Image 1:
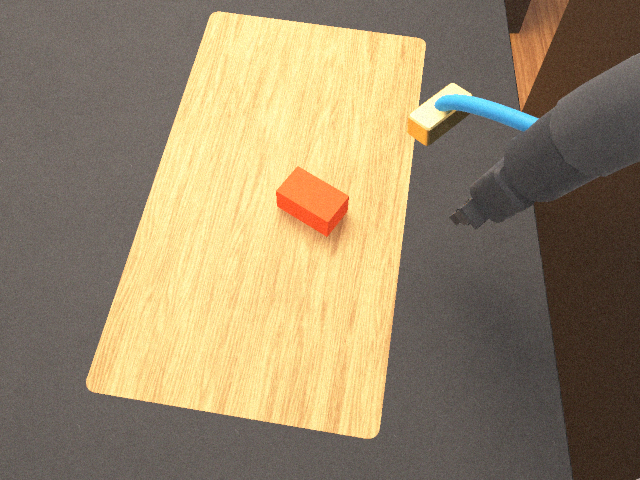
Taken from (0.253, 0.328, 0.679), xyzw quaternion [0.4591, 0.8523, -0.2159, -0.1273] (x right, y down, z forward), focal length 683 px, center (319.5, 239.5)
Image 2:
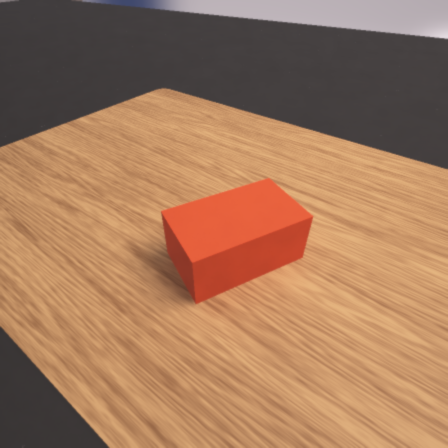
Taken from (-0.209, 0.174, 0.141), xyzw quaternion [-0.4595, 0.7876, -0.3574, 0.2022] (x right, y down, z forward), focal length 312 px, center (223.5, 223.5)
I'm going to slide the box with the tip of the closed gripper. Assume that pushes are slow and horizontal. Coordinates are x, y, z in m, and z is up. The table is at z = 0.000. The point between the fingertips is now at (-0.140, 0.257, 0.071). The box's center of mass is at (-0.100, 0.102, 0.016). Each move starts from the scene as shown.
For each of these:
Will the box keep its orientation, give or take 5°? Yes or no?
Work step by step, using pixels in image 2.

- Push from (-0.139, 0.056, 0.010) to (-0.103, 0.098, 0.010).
Center of mass: (235, 235)
Path: (341, 258) to (244, 245)
The line of the push goes through the center of mass.
The fingertip meets that side 51° from head-on, so it slides along it, and the force ends up right of the center of mass.
That turns it counterclockwise.
Answer: No

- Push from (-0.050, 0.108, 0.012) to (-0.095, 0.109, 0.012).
Center of mass: (235, 235)
Path: (190, 199) to (221, 240)
Looking along the push, its line passes 0.007 m right of the center of mass.
Pushing on the right turns it counterclockwise.
Answer: No

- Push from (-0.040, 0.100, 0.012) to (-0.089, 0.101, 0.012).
Center of mass: (235, 235)
Path: (194, 189) to (227, 230)
Looking along the push, its line passes 0.001 m left of the center of mass.
That leaves almost no lever to turn it.
Answer: Yes
